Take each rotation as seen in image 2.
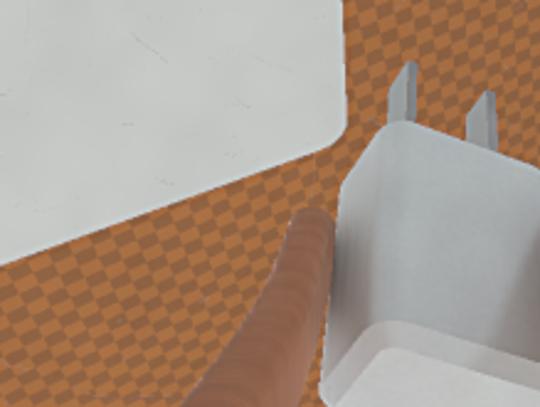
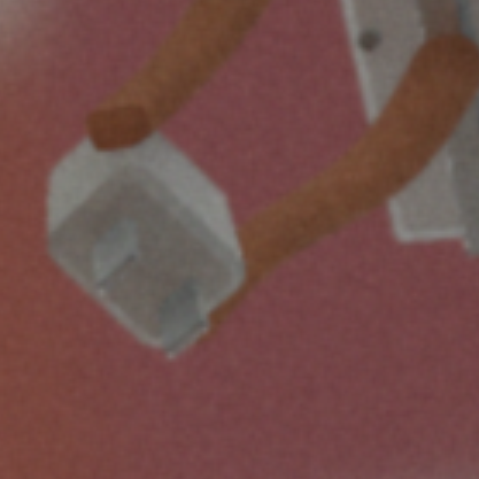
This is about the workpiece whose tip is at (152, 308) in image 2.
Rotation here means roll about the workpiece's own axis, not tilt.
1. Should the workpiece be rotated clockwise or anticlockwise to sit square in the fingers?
Clockwise
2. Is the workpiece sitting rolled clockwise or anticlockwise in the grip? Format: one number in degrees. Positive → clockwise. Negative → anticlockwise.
-27
